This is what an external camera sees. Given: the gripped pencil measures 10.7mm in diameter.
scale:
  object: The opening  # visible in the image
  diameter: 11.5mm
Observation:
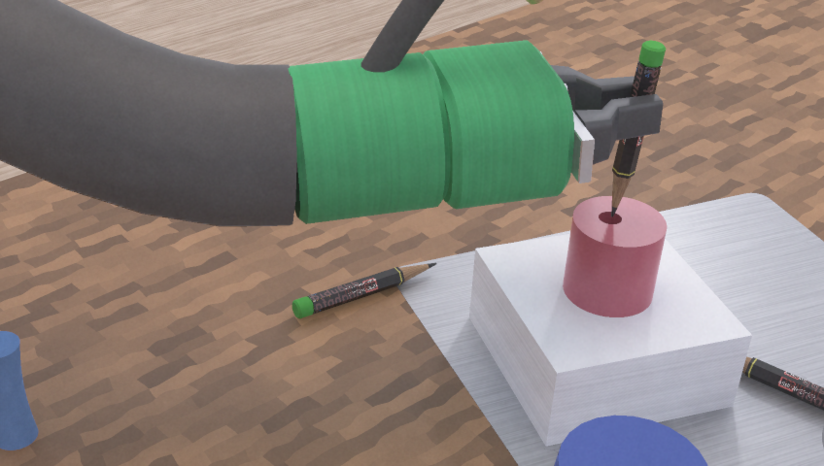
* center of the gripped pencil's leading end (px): (612, 216)
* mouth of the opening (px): (610, 218)
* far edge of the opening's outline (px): (611, 211)
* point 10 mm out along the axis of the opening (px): (613, 200)
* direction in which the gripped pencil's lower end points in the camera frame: [-0.11, 0.82, 0.56]
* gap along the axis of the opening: 0.2 mm
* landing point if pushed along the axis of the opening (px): (612, 216)
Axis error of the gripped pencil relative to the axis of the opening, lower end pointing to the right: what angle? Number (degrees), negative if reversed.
-3
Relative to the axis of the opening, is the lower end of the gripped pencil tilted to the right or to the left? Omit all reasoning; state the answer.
left
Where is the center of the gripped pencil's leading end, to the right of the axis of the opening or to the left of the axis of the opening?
right
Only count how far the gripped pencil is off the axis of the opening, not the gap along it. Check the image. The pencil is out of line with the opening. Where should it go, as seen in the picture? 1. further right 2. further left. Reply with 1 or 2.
2
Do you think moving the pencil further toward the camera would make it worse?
No
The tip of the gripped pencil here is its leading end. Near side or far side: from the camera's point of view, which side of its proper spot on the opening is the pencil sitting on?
Far side
